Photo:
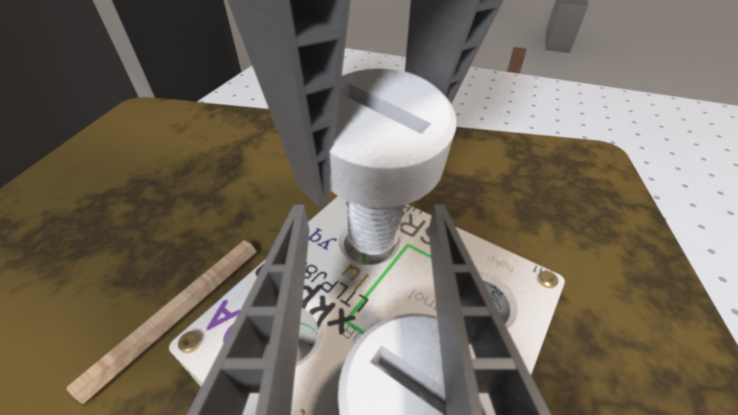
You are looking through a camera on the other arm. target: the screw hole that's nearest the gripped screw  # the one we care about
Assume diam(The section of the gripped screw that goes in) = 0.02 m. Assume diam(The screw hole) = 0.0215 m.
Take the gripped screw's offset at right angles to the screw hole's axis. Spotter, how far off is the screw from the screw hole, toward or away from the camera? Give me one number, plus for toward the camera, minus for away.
+4.2 mm
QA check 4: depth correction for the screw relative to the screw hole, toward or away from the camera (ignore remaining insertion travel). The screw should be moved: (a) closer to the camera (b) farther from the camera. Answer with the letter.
b
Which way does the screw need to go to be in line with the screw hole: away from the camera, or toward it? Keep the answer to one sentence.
It needs to go away from the camera.
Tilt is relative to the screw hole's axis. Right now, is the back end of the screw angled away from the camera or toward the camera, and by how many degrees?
Toward the camera, 10 degrees
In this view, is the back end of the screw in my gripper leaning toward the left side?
No
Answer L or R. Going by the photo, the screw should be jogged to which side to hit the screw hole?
L
